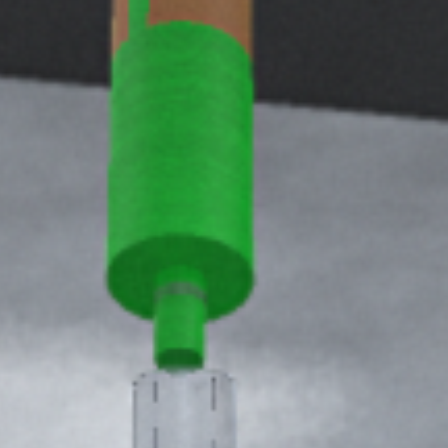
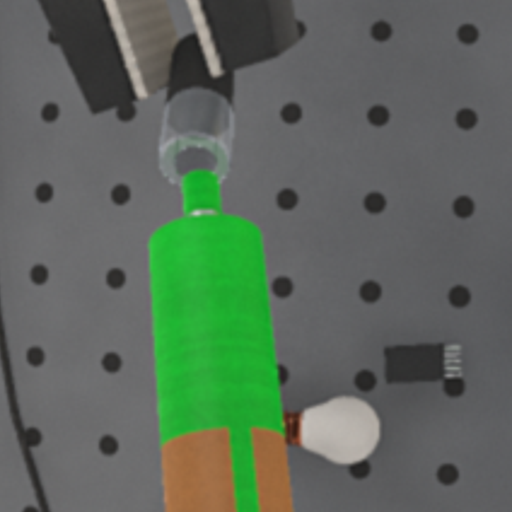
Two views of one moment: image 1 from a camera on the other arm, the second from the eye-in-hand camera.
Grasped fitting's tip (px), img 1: [179, 361]
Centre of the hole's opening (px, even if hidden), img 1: [183, 380]
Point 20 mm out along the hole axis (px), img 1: [178, 155]
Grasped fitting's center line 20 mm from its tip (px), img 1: [181, 177]
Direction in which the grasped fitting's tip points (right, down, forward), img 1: [0.01, 0.87, -0.49]
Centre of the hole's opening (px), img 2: [194, 163]
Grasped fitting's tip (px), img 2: [200, 179]
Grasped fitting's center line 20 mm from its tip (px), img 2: [213, 334]
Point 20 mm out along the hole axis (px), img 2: [186, 284]
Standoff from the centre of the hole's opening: 2.0 mm
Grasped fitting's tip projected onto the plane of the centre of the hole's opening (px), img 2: [201, 169]
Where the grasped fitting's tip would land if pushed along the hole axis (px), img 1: [180, 383]
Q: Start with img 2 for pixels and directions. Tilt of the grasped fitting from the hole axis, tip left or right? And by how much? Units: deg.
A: 7.2° left
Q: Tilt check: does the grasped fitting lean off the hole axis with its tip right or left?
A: Left
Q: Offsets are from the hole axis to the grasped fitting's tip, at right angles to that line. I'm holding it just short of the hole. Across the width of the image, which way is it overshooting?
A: To the right.
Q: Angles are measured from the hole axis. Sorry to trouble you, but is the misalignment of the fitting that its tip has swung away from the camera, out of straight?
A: No
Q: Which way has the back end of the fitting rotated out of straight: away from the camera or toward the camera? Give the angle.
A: Away from the camera, 17.3°
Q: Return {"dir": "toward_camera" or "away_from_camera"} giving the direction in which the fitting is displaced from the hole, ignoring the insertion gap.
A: {"dir": "away_from_camera"}
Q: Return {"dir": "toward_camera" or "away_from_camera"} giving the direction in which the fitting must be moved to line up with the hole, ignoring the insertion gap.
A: {"dir": "toward_camera"}
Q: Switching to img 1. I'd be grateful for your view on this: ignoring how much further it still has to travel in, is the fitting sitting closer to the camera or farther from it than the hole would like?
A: farther
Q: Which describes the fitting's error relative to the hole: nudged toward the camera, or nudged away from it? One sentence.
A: It's nudged away from the camera.
